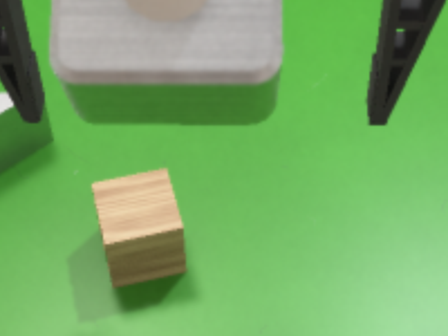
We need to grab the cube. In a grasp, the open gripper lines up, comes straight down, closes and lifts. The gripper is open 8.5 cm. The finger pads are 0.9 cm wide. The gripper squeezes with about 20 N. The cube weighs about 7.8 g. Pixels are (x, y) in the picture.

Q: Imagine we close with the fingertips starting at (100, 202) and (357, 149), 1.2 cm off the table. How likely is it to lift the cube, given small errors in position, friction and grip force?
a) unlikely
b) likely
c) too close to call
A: a
